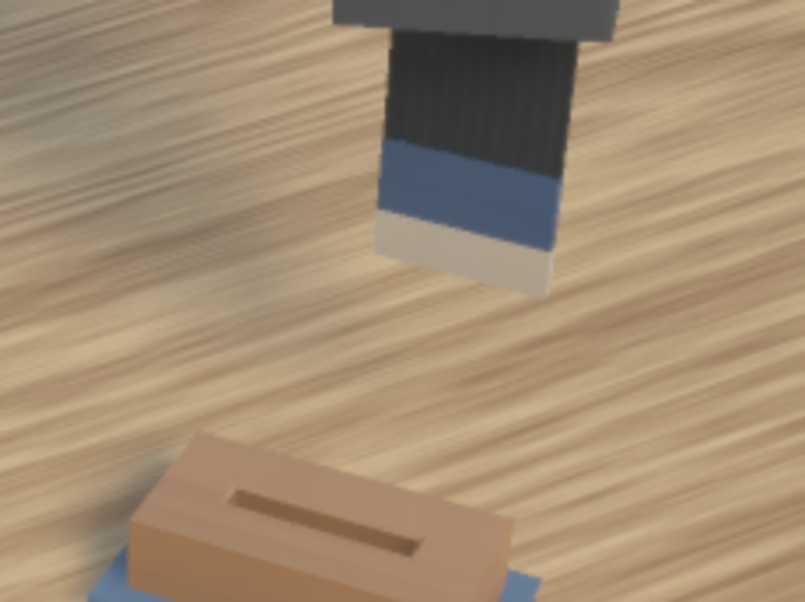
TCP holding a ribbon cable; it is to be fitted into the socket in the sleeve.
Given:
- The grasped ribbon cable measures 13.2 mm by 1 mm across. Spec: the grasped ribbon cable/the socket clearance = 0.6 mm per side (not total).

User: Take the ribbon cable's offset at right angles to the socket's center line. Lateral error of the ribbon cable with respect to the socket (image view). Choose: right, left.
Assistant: Right
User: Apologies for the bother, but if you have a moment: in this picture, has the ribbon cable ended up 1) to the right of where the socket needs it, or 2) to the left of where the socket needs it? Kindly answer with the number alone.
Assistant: 1
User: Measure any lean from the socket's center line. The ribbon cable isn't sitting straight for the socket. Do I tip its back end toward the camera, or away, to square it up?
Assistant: Away
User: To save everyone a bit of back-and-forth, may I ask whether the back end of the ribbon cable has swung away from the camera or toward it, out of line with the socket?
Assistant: Toward
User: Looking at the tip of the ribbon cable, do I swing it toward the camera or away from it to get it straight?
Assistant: Toward
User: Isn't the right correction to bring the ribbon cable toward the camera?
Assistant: Yes
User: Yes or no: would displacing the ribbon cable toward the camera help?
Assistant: Yes
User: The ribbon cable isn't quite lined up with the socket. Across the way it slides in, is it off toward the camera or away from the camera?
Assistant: away
